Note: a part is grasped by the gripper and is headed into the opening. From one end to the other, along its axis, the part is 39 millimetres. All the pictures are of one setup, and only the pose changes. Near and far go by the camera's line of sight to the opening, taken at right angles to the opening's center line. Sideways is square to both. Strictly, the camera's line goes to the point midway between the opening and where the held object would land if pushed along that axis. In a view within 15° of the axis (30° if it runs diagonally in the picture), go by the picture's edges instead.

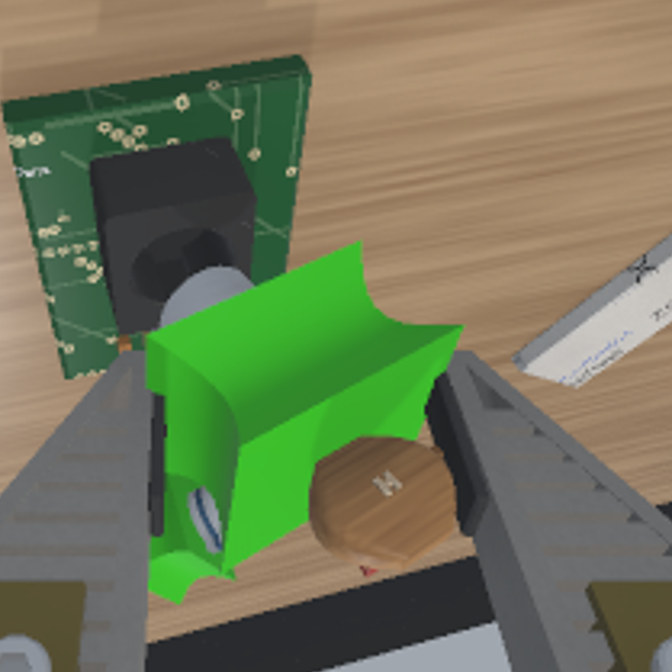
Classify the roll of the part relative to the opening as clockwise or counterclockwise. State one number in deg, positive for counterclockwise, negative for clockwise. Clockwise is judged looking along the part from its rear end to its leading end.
-5
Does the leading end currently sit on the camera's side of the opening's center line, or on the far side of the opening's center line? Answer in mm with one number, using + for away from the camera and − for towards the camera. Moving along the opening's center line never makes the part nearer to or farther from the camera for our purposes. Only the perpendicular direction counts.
-2.5
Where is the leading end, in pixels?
(201,306)
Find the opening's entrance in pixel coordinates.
(182,268)
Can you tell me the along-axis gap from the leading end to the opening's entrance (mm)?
9.0

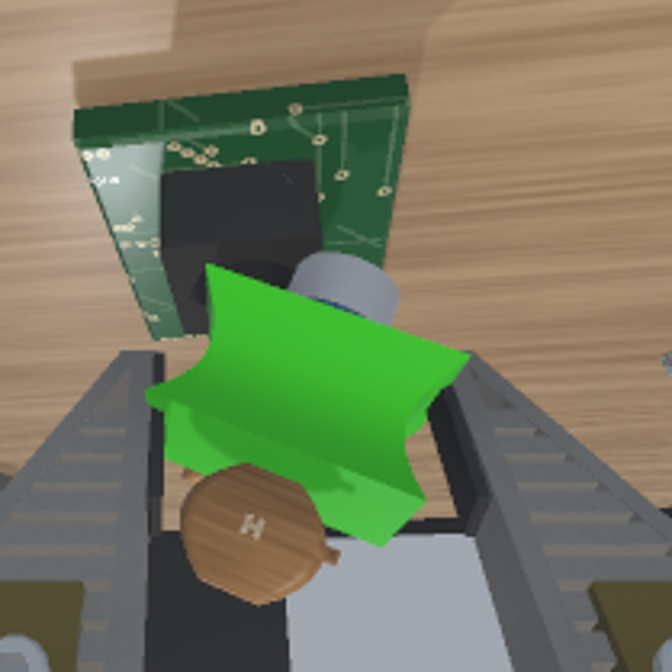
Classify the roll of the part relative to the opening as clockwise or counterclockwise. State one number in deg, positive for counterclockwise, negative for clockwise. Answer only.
-5
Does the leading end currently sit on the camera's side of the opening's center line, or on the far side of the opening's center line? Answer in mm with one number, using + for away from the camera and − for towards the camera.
-4.3
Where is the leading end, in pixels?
(348,282)
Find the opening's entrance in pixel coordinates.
(246,290)
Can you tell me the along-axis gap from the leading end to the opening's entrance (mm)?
2.7

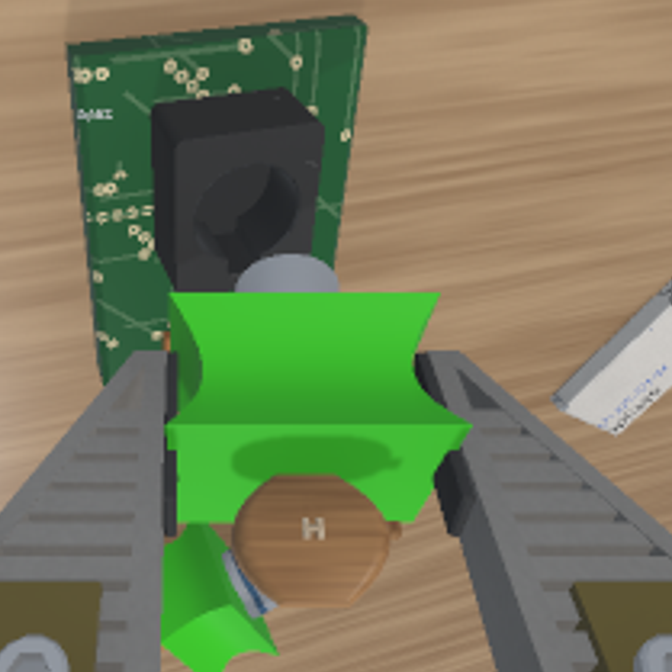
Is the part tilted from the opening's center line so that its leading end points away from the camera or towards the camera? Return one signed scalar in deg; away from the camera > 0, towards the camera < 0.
-5
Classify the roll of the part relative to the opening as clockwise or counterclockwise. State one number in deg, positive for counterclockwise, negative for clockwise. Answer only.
2
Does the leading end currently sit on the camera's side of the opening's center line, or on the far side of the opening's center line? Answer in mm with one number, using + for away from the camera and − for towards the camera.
5.2
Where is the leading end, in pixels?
(286,286)
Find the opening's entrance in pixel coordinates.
(247,215)
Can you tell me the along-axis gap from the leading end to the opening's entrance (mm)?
9.5

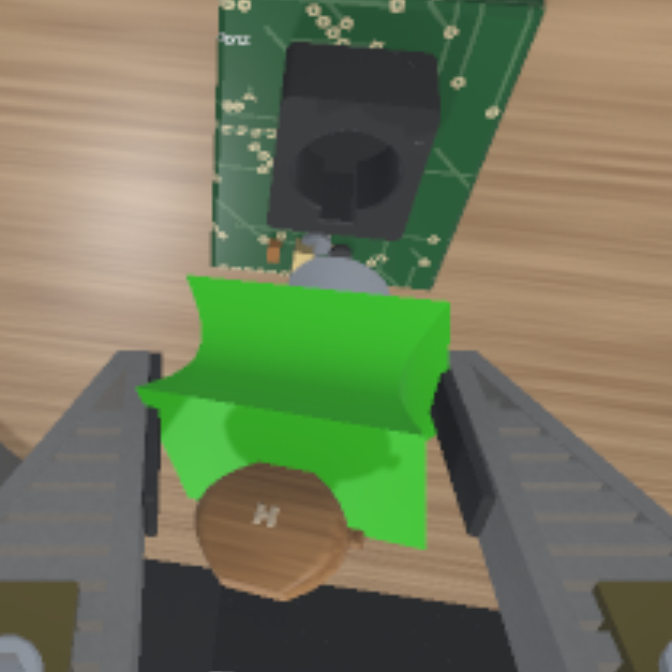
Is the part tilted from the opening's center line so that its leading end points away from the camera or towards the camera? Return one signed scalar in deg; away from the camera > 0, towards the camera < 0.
2
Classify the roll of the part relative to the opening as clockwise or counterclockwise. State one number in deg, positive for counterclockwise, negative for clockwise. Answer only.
14
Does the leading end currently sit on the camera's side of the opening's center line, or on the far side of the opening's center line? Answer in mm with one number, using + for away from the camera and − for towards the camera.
3.9
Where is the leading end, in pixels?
(340,290)
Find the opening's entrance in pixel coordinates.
(346,174)
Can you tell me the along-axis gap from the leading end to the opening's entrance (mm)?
16.7

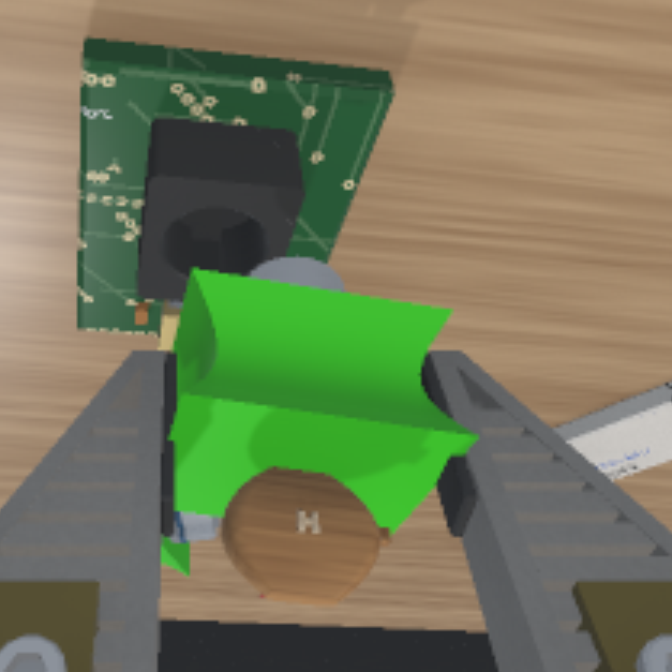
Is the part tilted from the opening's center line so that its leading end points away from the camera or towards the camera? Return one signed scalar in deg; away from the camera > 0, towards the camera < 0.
2
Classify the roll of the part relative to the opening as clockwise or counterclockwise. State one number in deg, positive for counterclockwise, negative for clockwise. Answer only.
-2
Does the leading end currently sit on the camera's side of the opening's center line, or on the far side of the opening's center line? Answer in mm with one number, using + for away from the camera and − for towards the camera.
-0.2
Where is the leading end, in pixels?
(292,290)
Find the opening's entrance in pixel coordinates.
(214,248)
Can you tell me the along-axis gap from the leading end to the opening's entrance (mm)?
8.5

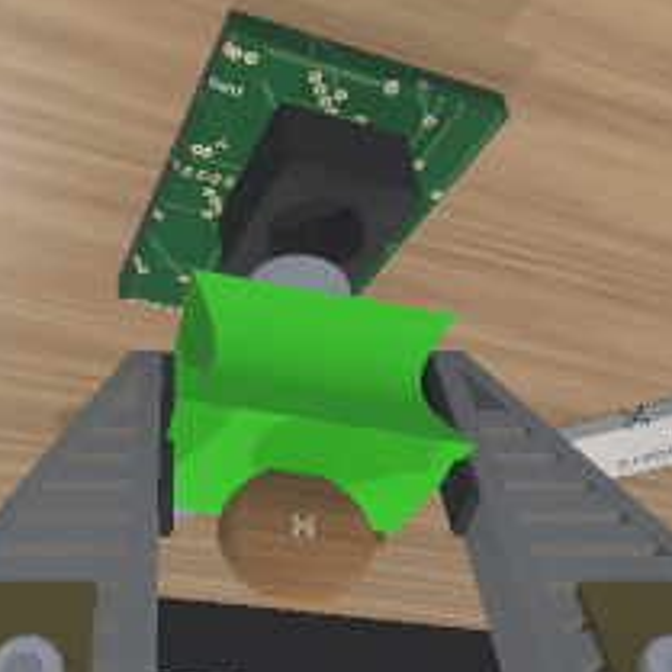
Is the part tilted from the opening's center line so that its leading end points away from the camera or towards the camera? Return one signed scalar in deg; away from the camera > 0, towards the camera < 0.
2
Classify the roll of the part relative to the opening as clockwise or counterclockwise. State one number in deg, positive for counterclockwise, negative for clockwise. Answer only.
10
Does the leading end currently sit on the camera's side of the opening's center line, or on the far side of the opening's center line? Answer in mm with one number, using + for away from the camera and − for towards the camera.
-2.6
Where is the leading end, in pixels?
(297,288)
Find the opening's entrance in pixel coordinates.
(315,239)
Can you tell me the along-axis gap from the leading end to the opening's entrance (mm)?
9.9

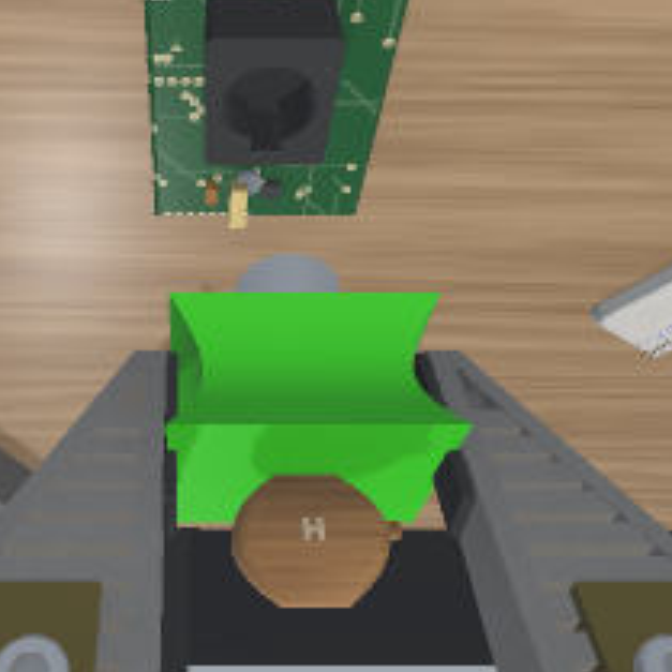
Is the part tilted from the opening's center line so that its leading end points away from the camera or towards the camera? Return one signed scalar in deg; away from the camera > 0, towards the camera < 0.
0
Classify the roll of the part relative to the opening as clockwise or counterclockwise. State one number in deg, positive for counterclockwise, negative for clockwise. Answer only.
0
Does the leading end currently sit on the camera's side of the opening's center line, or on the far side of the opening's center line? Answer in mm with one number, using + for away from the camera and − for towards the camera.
0.0
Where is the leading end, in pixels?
(286,286)
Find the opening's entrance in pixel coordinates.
(269,107)
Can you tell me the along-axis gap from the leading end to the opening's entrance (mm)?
34.5

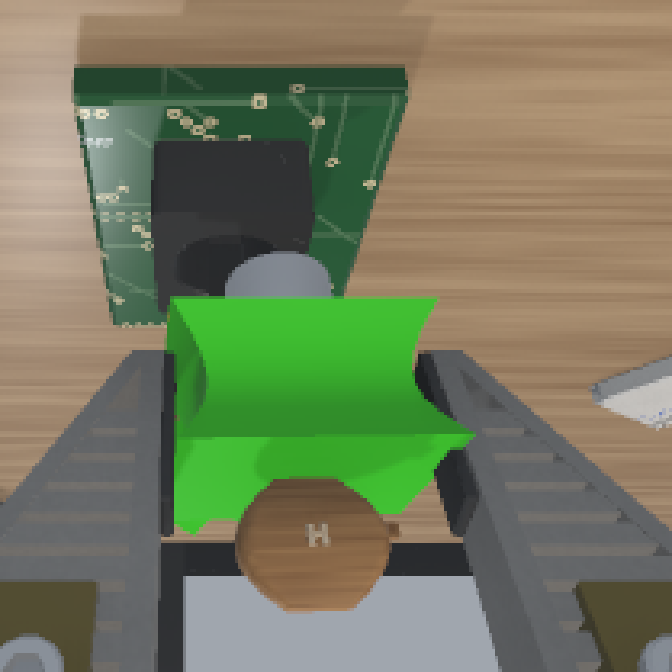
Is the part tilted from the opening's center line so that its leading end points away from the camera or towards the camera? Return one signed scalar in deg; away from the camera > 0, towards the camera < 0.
2
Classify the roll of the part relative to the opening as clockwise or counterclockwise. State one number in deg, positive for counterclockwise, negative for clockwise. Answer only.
-5
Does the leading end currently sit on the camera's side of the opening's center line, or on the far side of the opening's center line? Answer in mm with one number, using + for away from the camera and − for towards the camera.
-2.6
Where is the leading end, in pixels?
(276,281)
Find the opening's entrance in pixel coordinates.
(229,268)
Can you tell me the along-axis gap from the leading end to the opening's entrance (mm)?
4.1
